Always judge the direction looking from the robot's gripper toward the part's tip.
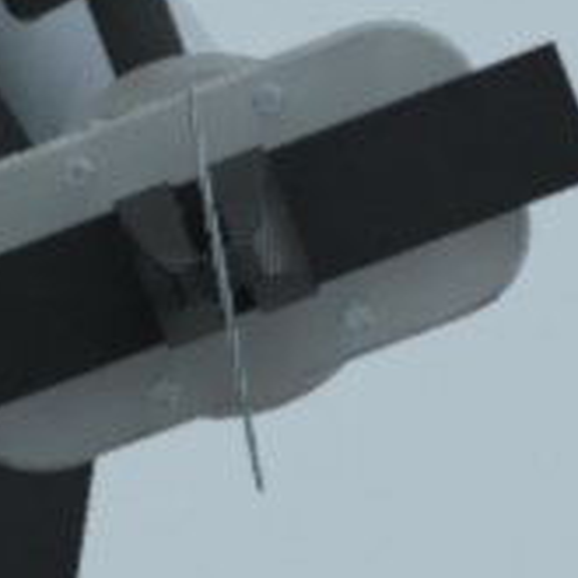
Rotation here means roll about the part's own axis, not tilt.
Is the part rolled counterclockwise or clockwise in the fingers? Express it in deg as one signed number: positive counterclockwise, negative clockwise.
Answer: +11
